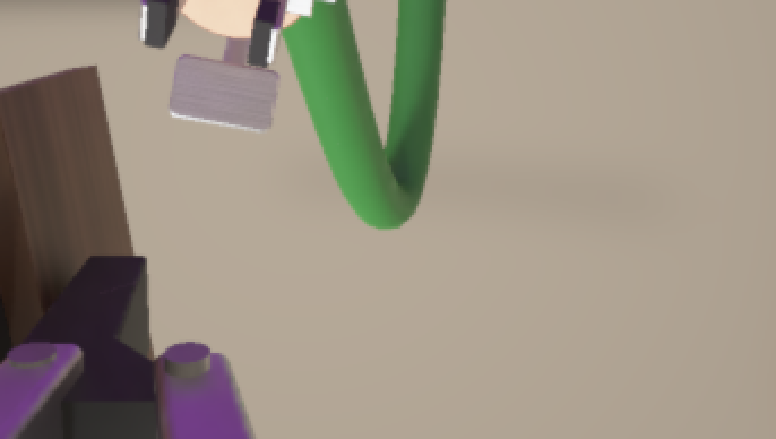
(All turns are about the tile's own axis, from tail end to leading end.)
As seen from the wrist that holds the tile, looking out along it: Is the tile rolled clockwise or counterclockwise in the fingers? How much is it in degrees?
8.8° counterclockwise
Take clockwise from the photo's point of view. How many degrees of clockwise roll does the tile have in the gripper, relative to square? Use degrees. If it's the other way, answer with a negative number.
-8.8
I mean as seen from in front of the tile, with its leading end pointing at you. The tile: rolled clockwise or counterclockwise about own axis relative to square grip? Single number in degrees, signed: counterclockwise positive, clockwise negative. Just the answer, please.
-8.8
